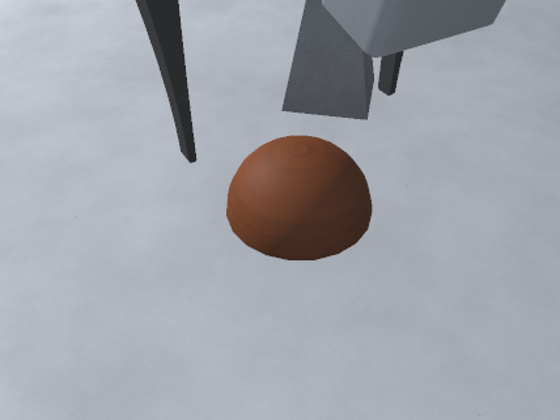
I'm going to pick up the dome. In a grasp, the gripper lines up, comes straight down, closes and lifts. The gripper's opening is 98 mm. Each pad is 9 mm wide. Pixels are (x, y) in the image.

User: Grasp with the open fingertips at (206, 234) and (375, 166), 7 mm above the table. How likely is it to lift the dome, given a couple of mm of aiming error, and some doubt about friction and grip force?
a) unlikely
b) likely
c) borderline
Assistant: b
